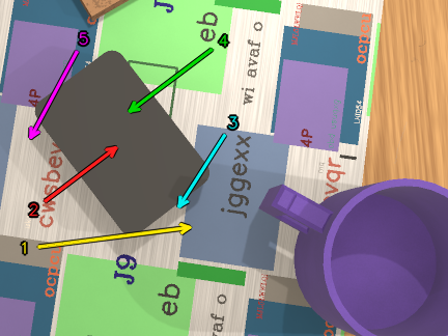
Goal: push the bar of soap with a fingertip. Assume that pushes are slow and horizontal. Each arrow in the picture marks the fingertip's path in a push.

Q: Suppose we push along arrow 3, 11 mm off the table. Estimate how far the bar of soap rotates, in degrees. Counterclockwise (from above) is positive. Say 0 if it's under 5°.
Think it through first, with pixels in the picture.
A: The push goes from (224, 135) to (179, 206).
In the picture, it goes mostly down.
The center of mass is at (121, 144).
The push's line passes right of the center of mass.
Pushing down, right of the center of mass, turns it clockwise.
Answer: -31
